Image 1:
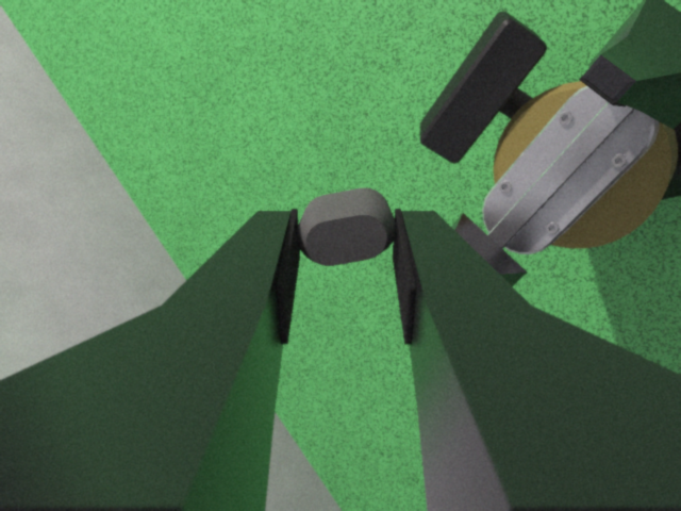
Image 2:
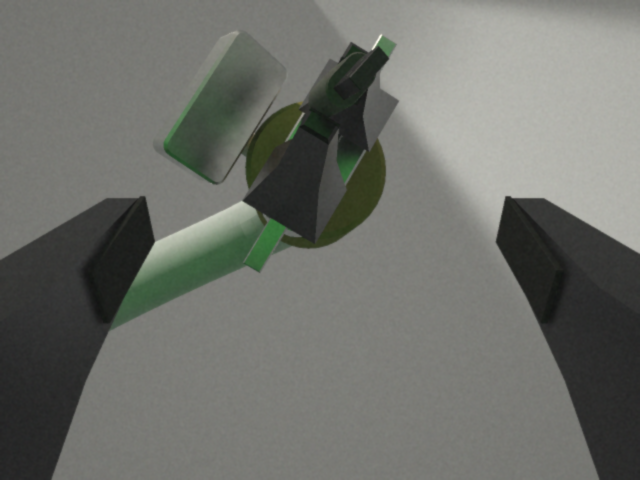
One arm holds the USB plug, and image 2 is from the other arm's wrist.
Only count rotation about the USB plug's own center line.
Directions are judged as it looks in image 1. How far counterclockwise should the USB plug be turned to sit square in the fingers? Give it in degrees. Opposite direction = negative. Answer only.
-11

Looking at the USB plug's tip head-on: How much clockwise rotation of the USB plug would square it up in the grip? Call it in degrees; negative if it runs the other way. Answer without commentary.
-11

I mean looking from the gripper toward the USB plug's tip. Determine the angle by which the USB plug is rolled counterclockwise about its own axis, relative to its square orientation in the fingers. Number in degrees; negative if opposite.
11
